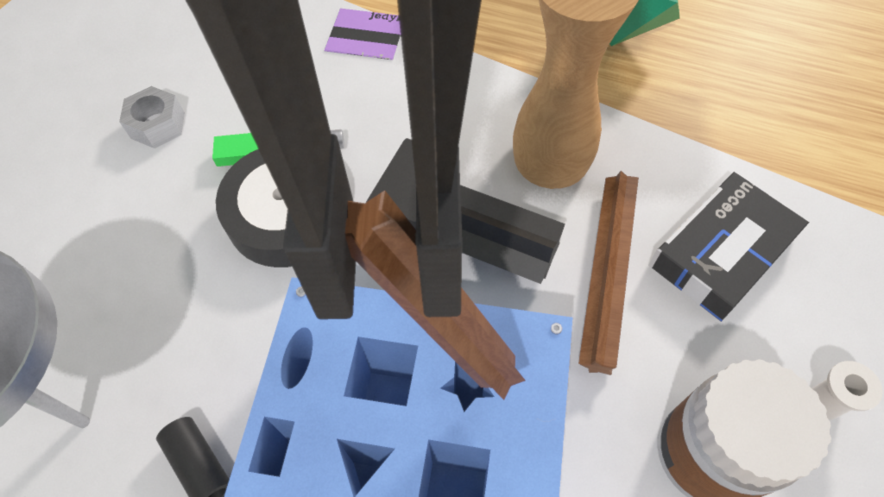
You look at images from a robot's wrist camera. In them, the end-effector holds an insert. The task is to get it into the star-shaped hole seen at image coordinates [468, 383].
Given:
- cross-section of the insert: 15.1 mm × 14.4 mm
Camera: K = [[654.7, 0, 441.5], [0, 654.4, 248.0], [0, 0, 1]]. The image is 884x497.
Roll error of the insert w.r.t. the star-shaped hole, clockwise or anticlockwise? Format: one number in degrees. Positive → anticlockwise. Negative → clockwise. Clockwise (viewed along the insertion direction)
+10

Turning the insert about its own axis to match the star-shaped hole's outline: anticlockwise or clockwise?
clockwise

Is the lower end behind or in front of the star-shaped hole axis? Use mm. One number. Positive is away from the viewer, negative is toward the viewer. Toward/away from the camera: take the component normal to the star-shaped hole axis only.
-0.5

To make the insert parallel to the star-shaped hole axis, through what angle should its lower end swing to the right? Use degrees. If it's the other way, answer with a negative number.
-22

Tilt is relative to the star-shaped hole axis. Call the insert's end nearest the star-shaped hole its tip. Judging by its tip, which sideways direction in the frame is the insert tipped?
Right

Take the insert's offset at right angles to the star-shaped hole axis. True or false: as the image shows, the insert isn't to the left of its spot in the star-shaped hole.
True

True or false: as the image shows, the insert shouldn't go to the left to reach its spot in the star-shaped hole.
False

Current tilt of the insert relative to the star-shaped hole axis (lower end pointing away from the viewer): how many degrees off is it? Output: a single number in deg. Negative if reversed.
-1

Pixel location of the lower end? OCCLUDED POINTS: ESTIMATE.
[503, 377]

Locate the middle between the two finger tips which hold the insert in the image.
[389, 265]

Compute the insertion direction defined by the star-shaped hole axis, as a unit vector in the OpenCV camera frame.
[0.02, 0.48, 0.88]

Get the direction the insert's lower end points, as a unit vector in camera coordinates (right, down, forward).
[0.39, 0.51, 0.77]

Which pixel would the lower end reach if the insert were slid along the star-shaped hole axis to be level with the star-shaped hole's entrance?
[500, 390]
